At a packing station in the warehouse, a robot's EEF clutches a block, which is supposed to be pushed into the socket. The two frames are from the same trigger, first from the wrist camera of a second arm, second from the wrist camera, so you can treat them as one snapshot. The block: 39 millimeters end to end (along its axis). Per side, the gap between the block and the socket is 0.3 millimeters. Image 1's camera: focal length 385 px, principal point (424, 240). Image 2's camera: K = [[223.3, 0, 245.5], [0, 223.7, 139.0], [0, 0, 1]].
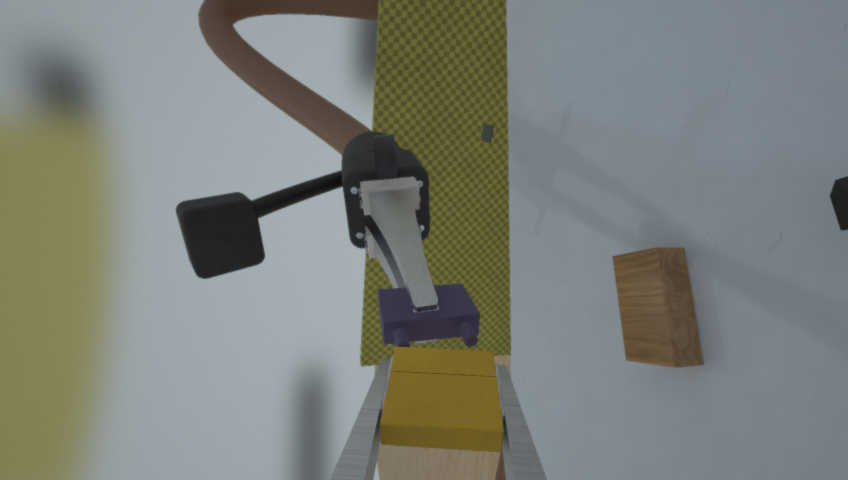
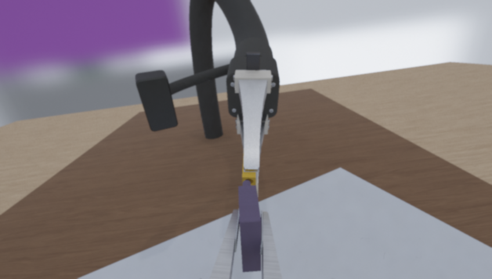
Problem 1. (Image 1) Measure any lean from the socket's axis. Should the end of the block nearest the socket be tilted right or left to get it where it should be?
left

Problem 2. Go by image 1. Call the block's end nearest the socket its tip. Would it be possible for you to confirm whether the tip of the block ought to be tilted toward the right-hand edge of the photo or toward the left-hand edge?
It ought to be tilted toward the left-hand edge.

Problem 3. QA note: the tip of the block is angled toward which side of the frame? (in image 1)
Right

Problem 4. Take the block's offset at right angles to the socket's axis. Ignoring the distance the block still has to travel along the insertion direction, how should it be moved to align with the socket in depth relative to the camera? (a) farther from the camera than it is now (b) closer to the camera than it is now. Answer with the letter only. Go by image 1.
a

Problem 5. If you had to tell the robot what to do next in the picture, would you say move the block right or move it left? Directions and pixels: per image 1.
I'd say move it right.

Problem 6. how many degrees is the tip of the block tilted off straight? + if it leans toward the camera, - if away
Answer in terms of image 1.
+5°

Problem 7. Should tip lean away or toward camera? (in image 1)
away

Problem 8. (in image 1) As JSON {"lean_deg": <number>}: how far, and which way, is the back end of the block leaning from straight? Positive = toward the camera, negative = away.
{"lean_deg": -5}
